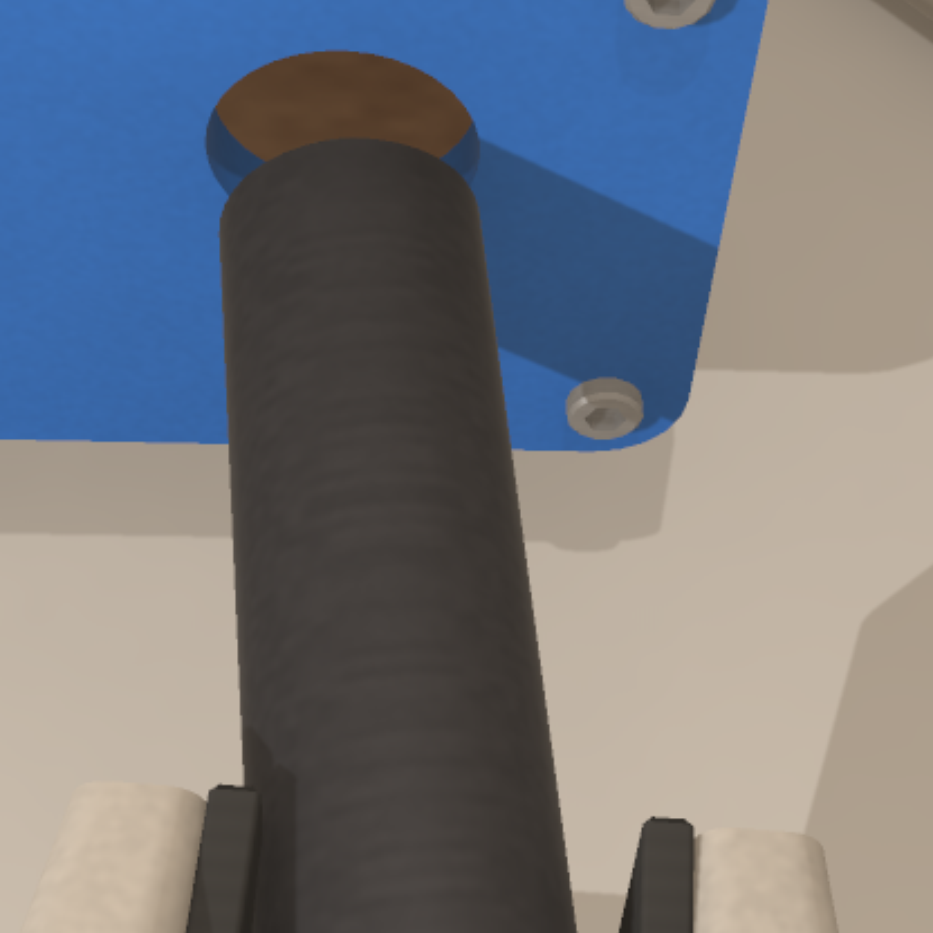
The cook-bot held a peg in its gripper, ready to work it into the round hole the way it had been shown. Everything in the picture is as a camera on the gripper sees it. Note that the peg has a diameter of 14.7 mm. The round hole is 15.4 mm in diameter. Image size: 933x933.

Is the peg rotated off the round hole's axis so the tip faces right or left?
Left
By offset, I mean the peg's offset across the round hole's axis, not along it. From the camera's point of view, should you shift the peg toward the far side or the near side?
The near side
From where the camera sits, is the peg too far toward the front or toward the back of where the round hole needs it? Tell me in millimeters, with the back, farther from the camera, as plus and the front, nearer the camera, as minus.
+2.8 mm
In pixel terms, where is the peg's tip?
(348, 207)
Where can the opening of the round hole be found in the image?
(343, 150)
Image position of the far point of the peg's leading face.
(346, 271)
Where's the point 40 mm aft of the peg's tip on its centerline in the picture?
(406, 844)
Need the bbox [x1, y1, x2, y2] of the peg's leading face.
[248, 137, 447, 271]
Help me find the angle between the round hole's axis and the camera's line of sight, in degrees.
46°
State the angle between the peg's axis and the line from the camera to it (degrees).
48°
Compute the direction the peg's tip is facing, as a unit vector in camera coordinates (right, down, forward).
[-0.15, -0.79, 0.59]
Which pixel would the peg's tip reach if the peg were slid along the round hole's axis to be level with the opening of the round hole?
(349, 184)
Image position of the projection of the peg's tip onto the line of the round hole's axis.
(342, 173)
